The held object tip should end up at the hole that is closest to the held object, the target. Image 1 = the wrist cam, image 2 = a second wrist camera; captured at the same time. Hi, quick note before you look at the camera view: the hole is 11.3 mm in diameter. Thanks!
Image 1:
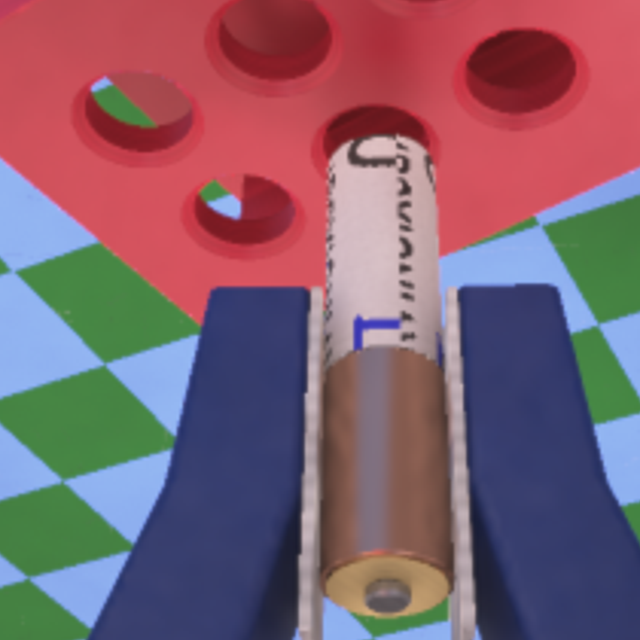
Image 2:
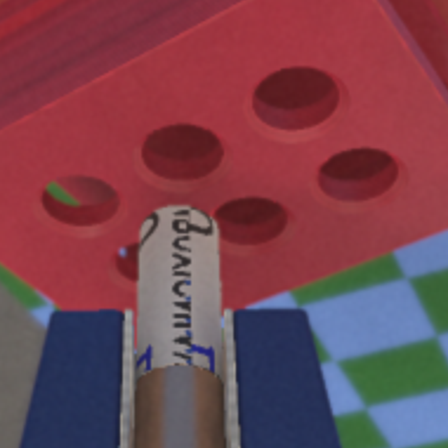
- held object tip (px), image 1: (381, 168)
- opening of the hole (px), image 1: (375, 152)
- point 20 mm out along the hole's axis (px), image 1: (376, 297)
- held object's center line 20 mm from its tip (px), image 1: (383, 333)
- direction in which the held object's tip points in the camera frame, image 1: [0.00, -0.71, 0.71]
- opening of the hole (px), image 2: (182, 159)
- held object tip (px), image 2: (178, 230)
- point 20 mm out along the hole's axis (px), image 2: (184, 277)
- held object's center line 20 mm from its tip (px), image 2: (179, 352)
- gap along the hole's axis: 8.0 mm
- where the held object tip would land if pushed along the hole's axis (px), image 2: (178, 186)
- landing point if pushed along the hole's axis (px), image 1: (380, 114)

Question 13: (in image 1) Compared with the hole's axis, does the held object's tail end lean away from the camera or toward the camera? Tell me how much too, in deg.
away, 3°

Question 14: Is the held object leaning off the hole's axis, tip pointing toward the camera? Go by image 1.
yes

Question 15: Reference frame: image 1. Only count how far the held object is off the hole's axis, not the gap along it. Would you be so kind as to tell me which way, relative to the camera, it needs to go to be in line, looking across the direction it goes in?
Away from the camera

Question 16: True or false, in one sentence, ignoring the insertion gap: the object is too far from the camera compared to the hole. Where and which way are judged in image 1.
False, it is not too far from the camera.

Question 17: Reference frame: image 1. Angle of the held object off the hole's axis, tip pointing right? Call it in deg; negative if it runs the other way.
0
